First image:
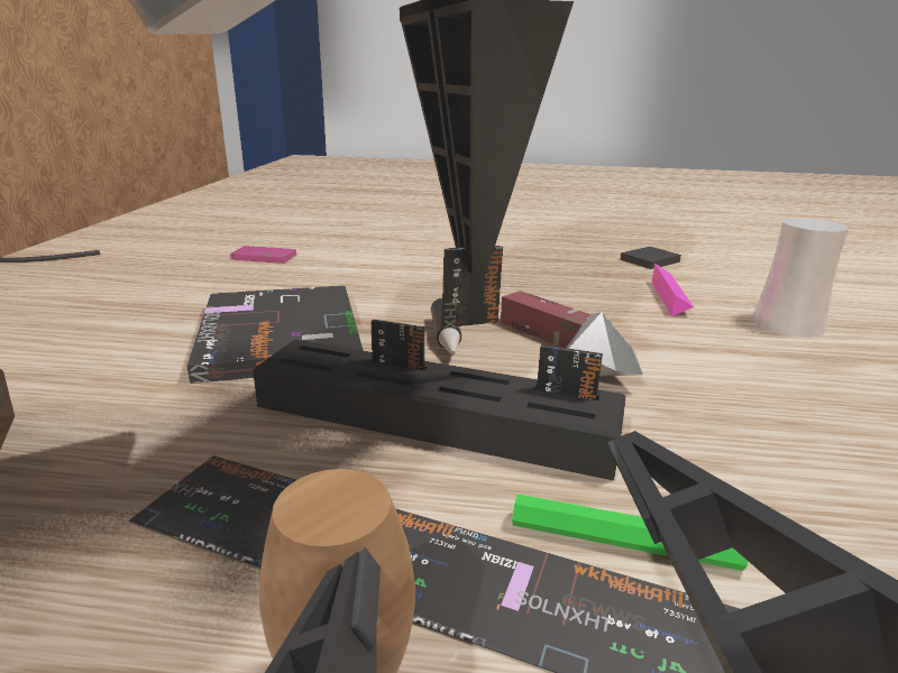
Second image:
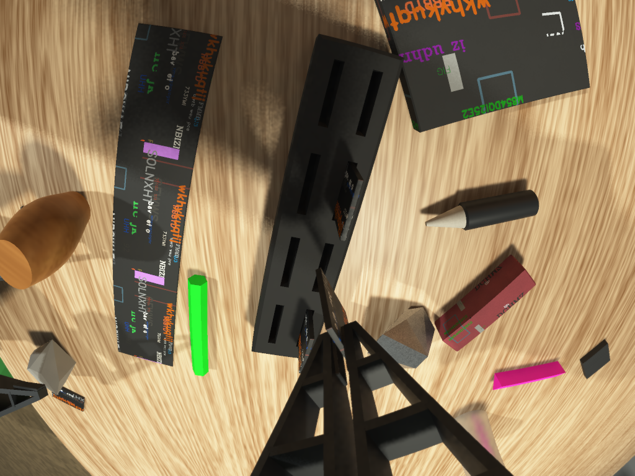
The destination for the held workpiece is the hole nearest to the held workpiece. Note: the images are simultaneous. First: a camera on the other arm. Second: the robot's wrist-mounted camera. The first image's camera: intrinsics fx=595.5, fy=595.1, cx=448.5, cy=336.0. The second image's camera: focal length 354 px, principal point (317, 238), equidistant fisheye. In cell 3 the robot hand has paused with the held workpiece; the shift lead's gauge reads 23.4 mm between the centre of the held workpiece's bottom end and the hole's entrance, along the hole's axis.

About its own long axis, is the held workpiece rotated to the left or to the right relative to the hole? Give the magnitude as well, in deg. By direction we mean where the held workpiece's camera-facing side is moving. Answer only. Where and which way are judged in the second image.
Left, 39°

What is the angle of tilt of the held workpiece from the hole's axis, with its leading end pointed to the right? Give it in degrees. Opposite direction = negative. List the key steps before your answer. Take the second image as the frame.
Leading end at (331, 291)
30 mm back along its center line: (343, 347)
If it were straight, that would be at (339, 347)
The difference has a component of 3.4 px to the right
At about 3.2 px/mm, that's 3.4 / 3.2 = 1.1 mm
Its tail end leans asin(1.1 / 30) = 2° that way, so its leading end points to the left
Final answer: -2

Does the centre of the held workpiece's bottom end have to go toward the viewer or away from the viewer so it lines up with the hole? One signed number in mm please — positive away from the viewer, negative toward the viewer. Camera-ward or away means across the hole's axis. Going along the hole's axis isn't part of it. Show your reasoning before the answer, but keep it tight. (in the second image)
The second image: leading end at (331, 291), hole at (322, 268)
The first image: leading end at (470, 324), hole at (478, 377)
Let g be the gap along the axis, d the offset away from the second image's camera, and s the offset to the right in the second image
s ≈ 2.2 mm
In the second image it looks 9.0 mm out along the axis: 0.54 g + 0.84 d - 0.01 s = 9.0
In the first image it looks 21.5 mm out along the axis: 0.88 g + 0.05 d + 0.46 s = 21.5
Solving: g = 23.5 mm, d = -4.4 mm
Final answer: +4.4
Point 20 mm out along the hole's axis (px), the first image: (480, 334)
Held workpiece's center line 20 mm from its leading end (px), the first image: (472, 277)
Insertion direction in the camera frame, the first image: [-0.02, 0.91, 0.41]
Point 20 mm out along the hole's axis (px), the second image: (326, 295)
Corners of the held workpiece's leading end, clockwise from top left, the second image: (315, 269), (320, 267), (345, 311), (340, 313)
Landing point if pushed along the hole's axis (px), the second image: (326, 259)
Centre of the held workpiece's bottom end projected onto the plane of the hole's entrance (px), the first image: (468, 375)
